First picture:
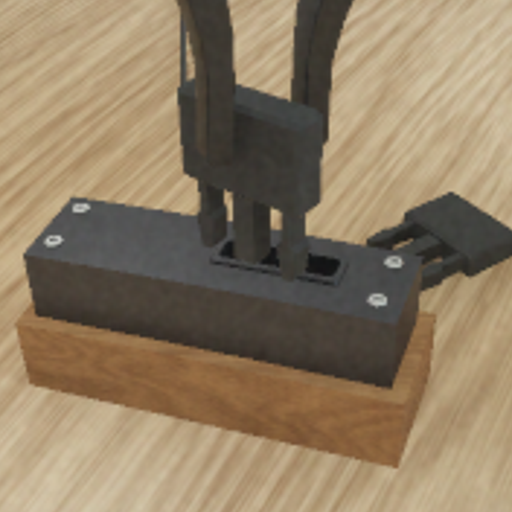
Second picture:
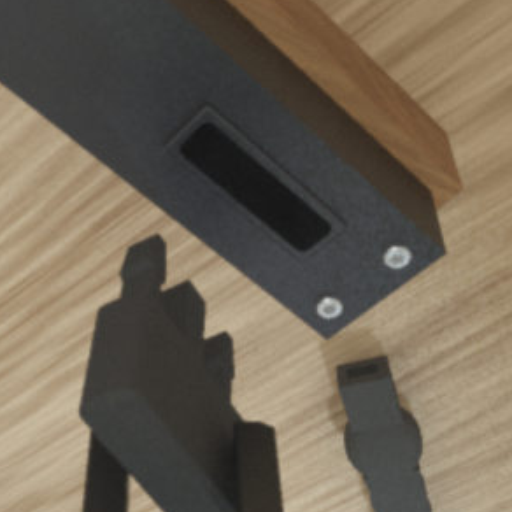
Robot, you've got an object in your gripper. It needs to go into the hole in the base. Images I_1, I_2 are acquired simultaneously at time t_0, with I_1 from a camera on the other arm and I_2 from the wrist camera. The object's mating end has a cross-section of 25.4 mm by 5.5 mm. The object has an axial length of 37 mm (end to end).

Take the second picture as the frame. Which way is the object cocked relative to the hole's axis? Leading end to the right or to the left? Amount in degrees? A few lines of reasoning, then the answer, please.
Leading end at (182,295)
30 mm back along its center line: (169,440)
If it were straight, that would be at (169,440)
The difference has a component of 0.0 px to the right
At about 7.85 px/mm, that's 0.0 / 7.85 = 0.0 mm
Its tail end leans asin(0.0 / 30) = 0° that way
Answer: 0 deg

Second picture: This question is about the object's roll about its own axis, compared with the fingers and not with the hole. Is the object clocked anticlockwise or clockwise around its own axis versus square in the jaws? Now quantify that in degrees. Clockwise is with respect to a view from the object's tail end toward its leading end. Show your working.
Across its leading end, its midline runs from (166,302) to (198,289)
Square in the fingers, that would run from (164,295) to (200,296)
So it's rolled about 31° anticlockwise
Answer: anticlockwise, 31 deg

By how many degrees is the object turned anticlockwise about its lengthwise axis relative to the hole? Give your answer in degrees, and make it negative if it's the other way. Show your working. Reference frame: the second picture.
Across its leading end, its midline runs from (166,302) to (198,289)
Matched to the hole, that would run from (170,305) to (194,285)
So it's rolled about 18° clockwise
Answer: -18

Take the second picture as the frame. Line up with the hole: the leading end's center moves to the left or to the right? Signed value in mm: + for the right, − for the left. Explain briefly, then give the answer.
Leading end at (182,295), hole at (257,190)
Gap along the axis ≈ 11.3 mm
Pushed straight in, it lands at (186,252)
Its miss has a component of 68.4 px to the left
Scale that way ≈ 6.49 px/mm
Offset = 68.4 / 6.49 = 10.5 mm
Answer: 10.5

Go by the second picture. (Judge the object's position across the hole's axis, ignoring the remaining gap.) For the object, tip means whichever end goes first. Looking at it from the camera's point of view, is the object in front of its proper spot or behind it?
behind

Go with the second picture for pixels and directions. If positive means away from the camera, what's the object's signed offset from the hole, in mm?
+11.8 mm
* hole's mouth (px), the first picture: (279,257)
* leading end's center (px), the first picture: (253,256)
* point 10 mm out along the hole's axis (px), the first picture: (278,220)
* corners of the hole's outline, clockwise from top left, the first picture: (227,238), (342,259), (333,277), (216,256)
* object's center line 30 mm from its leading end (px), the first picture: (248,128)
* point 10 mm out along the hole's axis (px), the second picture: (257,227)
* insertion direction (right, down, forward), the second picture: [0.07, -0.66, 0.75]
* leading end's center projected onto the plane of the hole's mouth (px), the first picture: (254,299)

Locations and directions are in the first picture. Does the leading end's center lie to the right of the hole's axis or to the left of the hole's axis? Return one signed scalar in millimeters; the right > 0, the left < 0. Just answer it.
-5.5

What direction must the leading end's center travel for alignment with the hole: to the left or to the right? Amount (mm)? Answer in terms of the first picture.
right, 5.5 mm

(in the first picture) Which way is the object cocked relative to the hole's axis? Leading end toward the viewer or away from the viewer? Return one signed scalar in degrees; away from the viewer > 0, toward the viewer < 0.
0
